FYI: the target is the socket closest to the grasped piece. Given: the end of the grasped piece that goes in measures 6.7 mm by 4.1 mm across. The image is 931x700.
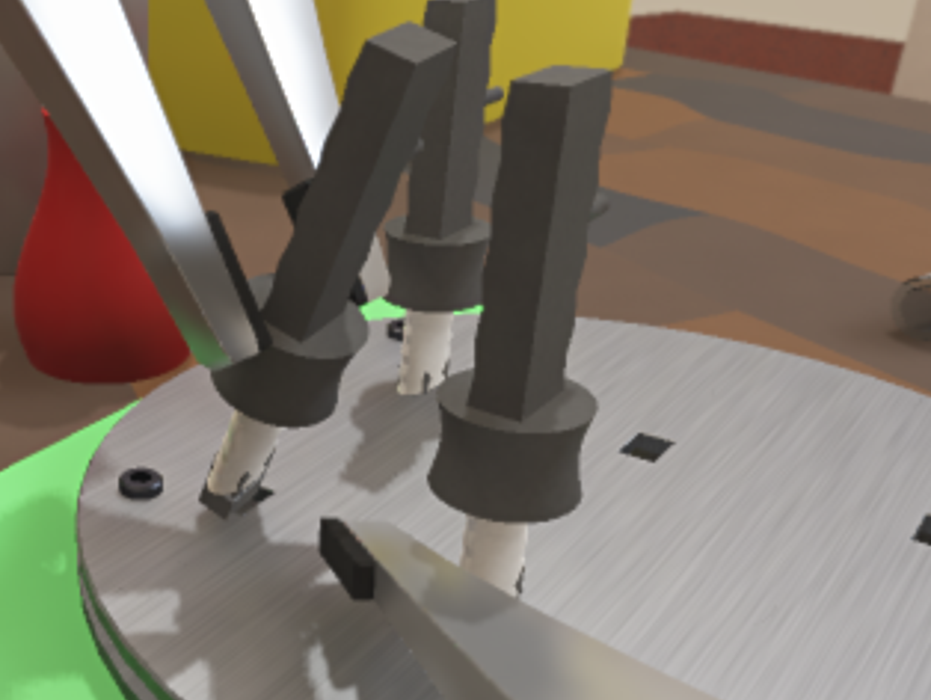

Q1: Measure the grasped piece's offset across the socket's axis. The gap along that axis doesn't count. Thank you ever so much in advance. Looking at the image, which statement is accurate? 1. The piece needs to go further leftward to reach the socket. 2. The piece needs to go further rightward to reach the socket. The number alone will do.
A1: 2

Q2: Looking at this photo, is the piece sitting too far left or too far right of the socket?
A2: It's sitting too far left.

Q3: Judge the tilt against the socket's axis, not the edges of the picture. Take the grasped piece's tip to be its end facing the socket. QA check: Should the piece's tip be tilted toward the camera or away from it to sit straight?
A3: The tip should be tilted 13° toward the camera.

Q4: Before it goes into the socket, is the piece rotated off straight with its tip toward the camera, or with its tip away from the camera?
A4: It's rotated with its tip away from the camera.

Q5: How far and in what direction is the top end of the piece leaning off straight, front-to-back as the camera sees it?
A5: 13° toward the camera

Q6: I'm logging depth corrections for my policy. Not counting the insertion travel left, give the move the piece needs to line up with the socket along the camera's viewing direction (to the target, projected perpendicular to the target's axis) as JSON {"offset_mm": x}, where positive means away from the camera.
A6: {"offset_mm": 2}

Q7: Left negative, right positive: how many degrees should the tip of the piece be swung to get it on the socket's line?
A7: 15°

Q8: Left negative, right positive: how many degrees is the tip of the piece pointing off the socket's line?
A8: -15°

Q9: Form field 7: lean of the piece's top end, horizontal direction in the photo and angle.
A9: Right, 15°
